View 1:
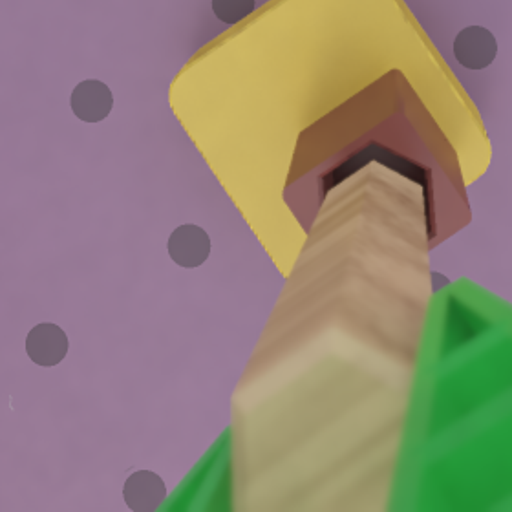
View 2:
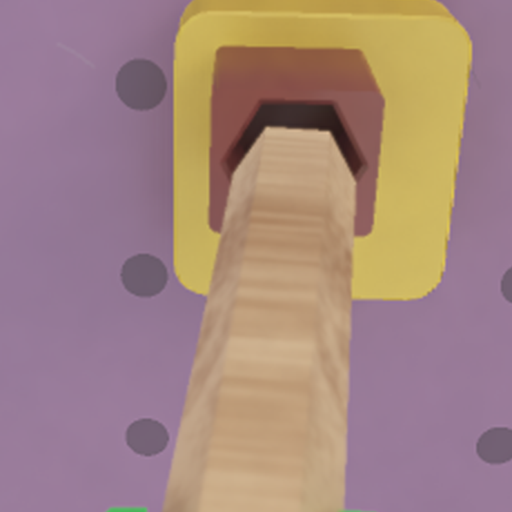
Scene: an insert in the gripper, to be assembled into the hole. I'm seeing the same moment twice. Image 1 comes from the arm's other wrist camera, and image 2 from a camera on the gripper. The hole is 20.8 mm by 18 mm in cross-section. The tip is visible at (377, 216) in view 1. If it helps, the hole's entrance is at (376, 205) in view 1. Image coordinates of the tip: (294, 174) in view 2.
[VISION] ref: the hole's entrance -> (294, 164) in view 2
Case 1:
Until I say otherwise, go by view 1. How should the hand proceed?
Swing the insert's rear end 12 deg further from the camera, pivoting on its tip. Then slide it straight in.
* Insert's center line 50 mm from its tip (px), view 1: (362, 307)
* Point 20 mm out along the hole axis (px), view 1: (376, 260)
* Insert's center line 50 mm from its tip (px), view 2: (268, 388)
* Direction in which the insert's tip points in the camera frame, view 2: [0.12, -0.63, 0.77]
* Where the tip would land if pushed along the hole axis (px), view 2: (293, 164)
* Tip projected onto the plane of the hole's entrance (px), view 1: (377, 205)
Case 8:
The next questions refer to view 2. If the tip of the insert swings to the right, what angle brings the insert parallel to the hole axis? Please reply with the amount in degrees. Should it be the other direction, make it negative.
-7
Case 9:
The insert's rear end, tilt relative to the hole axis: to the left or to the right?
Left
